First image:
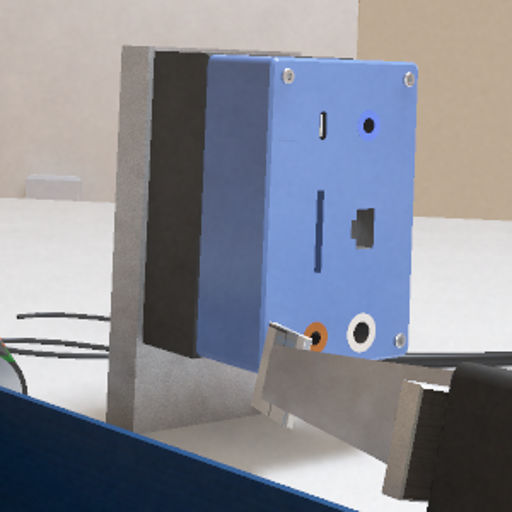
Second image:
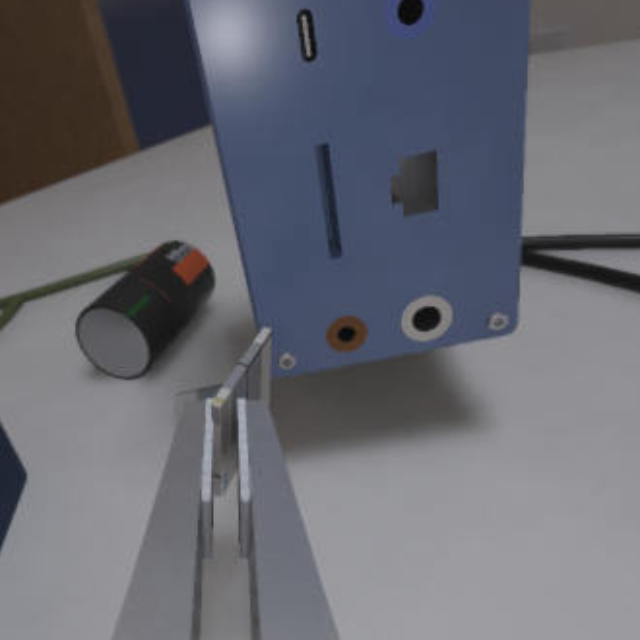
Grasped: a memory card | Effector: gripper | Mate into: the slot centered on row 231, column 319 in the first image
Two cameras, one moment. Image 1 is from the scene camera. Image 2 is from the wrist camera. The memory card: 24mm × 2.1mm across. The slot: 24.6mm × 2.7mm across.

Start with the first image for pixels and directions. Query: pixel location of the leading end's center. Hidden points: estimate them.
(263, 363)
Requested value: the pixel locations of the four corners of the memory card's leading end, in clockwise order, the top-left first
(269, 321), (276, 323), (257, 406), (250, 404)
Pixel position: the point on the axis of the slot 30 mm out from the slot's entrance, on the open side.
(388, 244)
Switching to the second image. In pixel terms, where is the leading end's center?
(266, 370)
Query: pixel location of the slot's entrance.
(329, 204)
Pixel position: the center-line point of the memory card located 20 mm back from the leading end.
(237, 418)
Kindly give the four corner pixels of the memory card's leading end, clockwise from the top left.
(263, 326), (272, 328), (269, 410), (261, 408)
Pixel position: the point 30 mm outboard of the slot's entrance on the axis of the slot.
(358, 253)
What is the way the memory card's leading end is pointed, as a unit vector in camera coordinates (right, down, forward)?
[0.37, -0.49, 0.79]
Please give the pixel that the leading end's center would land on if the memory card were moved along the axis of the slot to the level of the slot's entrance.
(266, 368)
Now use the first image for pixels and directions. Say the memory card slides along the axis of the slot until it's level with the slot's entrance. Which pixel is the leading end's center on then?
(261, 363)
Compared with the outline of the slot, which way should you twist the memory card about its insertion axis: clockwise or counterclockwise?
Twist it counterclockwise.
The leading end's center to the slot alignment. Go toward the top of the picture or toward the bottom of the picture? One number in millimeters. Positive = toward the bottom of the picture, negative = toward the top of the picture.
-40.7
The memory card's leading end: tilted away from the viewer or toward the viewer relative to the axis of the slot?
away
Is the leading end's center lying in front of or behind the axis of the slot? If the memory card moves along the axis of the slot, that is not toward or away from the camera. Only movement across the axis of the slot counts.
in front
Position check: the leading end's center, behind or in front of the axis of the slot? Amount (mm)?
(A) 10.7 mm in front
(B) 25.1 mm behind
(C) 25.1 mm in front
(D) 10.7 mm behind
A
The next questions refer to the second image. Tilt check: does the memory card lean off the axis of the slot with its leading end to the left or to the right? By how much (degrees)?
right, 21.3°
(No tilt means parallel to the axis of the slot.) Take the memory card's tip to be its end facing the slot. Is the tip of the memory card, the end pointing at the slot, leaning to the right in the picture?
Yes
